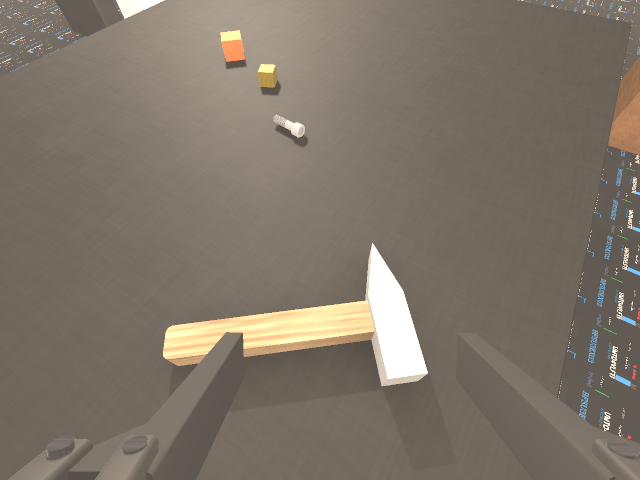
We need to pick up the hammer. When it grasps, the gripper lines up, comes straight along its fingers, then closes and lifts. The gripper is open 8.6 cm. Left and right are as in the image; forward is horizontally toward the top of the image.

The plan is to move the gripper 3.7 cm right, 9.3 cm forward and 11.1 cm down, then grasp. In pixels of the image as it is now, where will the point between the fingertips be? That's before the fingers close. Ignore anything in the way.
(379, 275)

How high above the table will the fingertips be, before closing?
1.0 cm

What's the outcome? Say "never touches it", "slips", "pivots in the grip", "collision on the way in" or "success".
success

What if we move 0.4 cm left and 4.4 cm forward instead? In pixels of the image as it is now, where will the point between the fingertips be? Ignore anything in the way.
(336, 261)

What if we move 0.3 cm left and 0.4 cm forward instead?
(342, 345)
